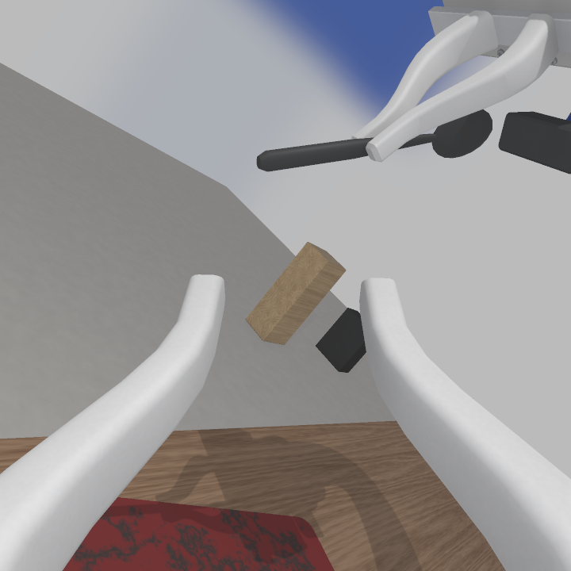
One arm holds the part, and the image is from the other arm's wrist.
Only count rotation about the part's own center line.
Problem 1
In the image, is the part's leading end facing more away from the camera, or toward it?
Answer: toward
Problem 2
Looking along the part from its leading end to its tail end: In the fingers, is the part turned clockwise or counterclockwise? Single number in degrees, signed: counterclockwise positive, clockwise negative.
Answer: -9
